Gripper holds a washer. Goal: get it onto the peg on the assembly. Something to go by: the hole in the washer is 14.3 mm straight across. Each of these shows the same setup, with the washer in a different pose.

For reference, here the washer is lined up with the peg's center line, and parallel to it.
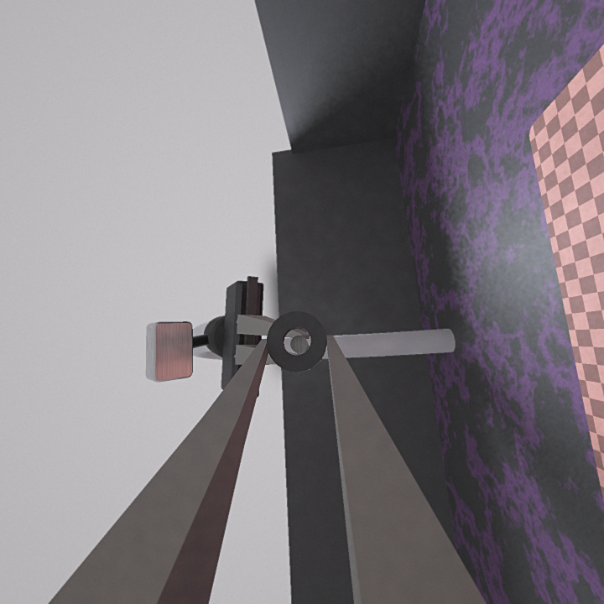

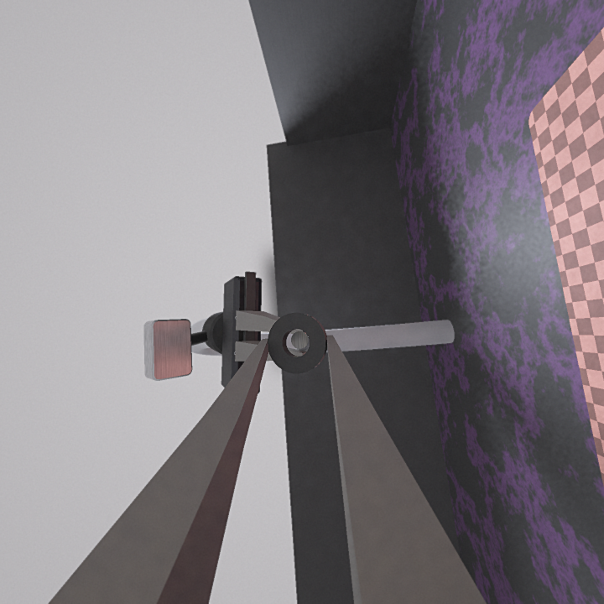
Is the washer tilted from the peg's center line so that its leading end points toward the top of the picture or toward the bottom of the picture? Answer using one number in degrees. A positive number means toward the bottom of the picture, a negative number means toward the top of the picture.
-7
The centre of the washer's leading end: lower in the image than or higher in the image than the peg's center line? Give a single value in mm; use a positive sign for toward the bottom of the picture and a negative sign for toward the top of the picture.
1.7
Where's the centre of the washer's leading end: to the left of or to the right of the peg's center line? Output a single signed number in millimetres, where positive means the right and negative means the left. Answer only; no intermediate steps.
0.1
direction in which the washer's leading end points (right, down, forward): [0.26, 0.11, 0.96]

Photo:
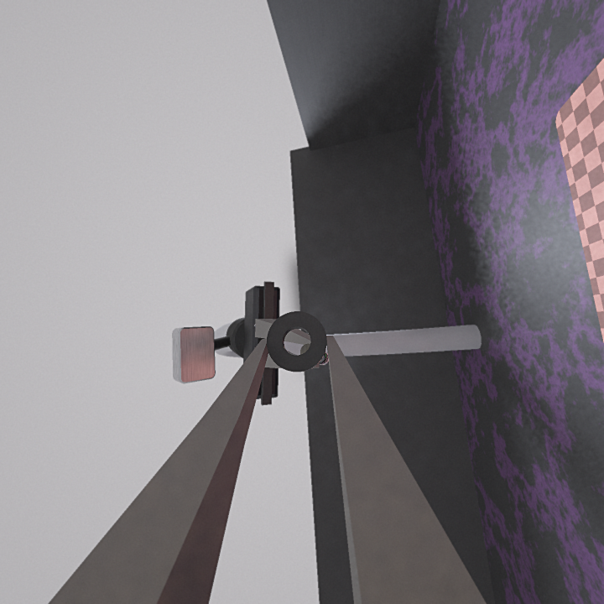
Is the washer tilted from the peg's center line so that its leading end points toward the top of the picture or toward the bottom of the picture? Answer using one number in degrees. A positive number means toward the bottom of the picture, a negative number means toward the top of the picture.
1
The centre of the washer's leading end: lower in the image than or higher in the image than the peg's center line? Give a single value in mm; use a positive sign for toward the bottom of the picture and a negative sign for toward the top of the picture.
-3.9
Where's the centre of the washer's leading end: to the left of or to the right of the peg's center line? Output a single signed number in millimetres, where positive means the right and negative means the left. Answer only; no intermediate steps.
-3.2
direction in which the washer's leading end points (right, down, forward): [0.07, 0.25, 0.97]
